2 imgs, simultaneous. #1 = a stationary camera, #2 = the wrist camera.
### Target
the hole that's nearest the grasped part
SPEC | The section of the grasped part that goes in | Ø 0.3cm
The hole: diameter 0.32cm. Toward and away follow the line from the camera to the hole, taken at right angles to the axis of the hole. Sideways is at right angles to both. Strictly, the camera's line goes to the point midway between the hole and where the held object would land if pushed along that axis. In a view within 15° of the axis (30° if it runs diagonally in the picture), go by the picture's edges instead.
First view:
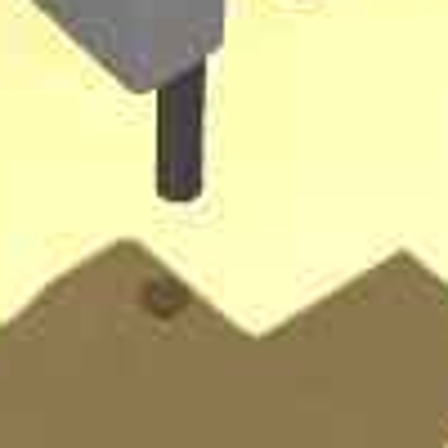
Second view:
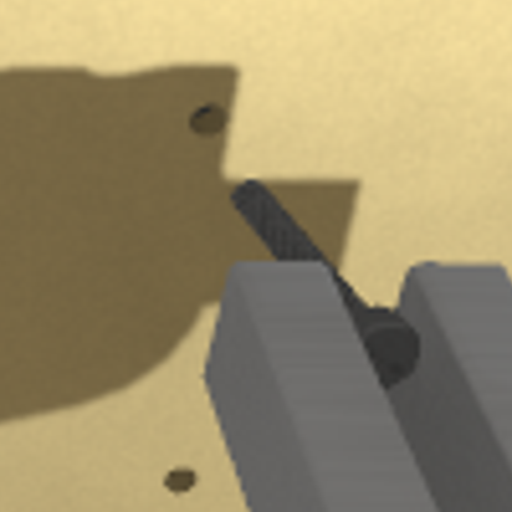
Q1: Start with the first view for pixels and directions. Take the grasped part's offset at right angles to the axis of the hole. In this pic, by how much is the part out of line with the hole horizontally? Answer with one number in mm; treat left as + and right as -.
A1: -0.6 mm

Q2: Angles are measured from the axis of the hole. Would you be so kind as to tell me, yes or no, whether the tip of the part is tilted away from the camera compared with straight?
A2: No

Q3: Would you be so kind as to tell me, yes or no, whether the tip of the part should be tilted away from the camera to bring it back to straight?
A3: Yes
